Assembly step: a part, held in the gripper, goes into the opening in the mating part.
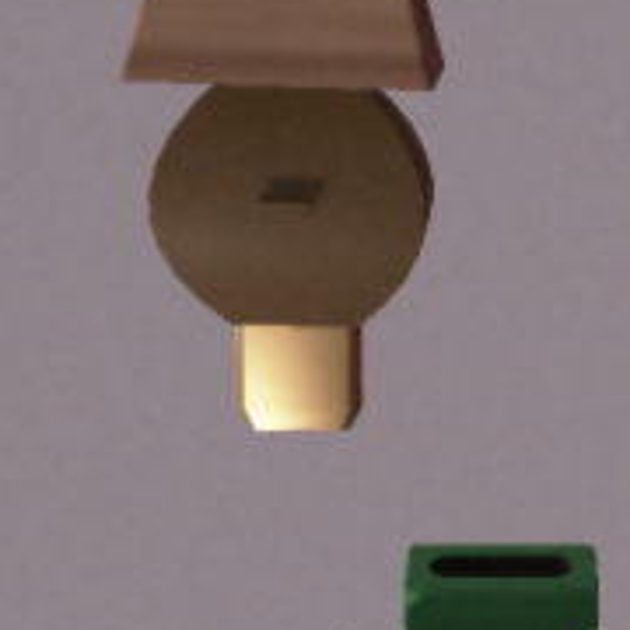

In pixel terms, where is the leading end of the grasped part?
(300, 425)
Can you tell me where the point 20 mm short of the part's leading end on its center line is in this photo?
(297, 240)
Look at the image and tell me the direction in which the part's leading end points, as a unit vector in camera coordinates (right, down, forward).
[-0.03, 0.95, 0.32]
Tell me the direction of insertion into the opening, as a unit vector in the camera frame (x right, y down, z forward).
[-0.01, 0.89, 0.45]
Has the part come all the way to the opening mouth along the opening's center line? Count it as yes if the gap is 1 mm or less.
no
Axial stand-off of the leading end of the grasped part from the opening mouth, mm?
12.6 mm
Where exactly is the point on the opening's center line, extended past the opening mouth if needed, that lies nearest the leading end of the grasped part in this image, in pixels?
(500, 459)
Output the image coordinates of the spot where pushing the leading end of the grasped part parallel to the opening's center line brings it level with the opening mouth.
(306, 528)
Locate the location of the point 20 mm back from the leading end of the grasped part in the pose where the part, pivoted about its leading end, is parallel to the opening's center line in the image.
(288, 247)
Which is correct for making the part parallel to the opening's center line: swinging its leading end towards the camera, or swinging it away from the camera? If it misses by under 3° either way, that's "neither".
away
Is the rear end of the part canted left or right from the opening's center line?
right
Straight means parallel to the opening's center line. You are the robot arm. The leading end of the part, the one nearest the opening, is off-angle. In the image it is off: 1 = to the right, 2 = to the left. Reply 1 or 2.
2
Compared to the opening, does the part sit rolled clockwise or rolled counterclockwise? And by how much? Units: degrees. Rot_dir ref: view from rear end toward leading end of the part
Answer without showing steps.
0°
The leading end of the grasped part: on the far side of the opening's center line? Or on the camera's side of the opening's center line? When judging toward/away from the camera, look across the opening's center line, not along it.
far side
